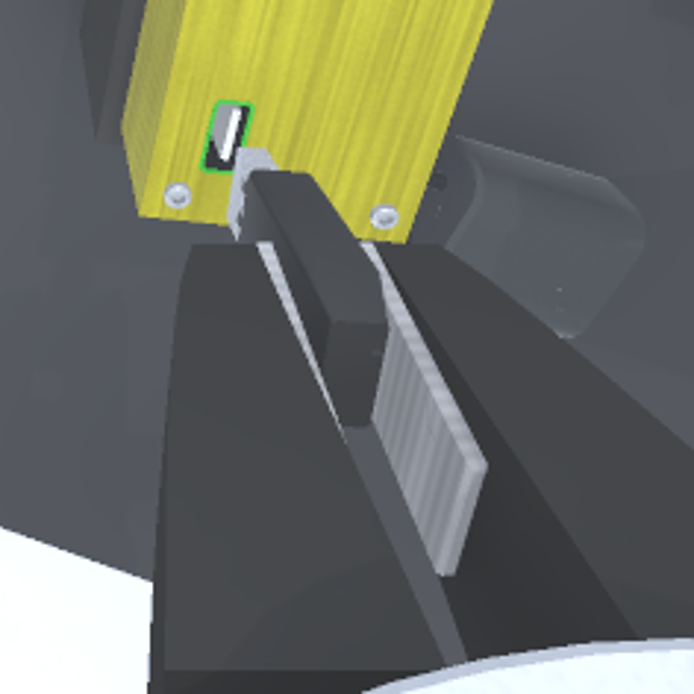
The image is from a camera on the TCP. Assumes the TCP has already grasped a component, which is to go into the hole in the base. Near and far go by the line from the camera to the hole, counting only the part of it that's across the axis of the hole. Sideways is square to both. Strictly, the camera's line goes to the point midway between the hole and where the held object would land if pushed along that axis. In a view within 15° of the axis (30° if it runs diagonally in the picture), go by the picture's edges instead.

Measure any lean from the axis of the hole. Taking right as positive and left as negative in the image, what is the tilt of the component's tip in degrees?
-4.4°
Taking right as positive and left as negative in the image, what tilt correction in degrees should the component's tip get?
4.4°
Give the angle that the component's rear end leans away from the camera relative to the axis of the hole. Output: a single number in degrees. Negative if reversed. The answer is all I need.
-8.0
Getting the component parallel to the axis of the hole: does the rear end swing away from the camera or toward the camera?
Away
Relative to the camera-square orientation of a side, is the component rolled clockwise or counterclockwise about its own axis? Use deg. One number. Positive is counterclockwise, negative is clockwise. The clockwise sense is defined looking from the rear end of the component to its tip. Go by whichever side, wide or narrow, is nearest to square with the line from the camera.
-34.1
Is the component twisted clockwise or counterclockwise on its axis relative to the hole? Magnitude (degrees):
Counterclockwise, 2.1°
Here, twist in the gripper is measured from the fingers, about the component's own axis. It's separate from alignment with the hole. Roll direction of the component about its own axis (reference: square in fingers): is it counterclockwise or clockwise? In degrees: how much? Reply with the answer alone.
Clockwise, 5.1°
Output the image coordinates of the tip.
(246, 183)
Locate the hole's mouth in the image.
(226, 137)
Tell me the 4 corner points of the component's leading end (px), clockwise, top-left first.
(236, 145), (266, 148), (254, 220), (225, 218)
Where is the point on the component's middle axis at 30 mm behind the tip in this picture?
(318, 315)
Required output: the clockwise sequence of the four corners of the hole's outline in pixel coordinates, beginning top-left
(219, 103), (250, 106), (233, 171), (202, 168)
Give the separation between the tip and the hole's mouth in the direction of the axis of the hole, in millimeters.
12 mm
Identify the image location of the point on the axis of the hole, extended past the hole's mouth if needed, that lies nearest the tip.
(244, 184)
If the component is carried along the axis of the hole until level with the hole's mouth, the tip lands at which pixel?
(228, 137)
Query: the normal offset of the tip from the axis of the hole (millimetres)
0 mm
